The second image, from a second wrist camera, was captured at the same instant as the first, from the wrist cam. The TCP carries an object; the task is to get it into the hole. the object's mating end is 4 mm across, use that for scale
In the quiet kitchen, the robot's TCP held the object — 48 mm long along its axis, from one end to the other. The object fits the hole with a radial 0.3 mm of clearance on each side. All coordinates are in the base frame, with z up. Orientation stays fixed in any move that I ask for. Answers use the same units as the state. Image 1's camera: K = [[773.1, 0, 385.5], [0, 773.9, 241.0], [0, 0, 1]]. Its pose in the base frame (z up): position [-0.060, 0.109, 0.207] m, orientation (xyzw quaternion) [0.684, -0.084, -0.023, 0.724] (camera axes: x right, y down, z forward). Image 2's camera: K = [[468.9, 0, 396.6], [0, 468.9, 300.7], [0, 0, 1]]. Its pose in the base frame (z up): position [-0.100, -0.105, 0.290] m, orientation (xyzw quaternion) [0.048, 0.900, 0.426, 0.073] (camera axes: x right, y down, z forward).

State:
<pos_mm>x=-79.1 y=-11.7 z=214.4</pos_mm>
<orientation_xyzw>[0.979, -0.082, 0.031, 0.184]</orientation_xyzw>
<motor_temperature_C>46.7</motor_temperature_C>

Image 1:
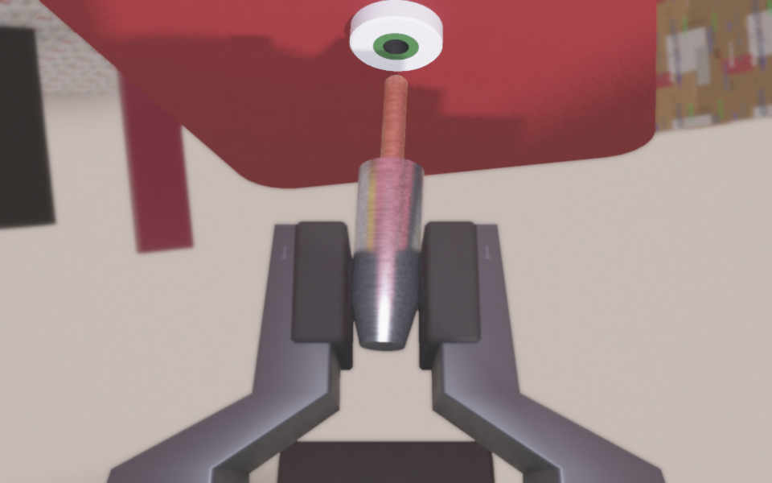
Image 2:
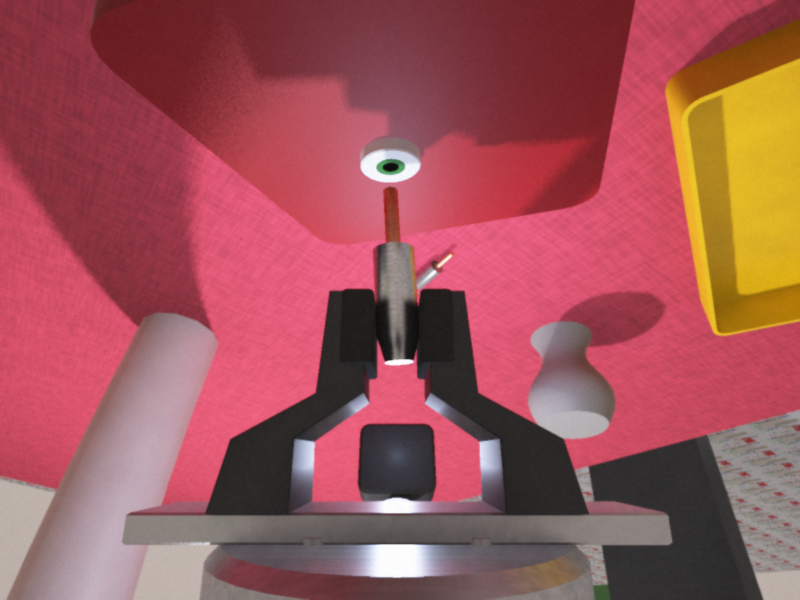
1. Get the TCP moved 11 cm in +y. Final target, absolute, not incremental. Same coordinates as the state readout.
x=-79.1 y=98.3 z=214.4
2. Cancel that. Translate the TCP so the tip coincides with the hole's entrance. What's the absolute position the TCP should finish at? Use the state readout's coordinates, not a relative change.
x=-79.0 y=-14.4 z=208.3
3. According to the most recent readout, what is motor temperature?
46.7 C
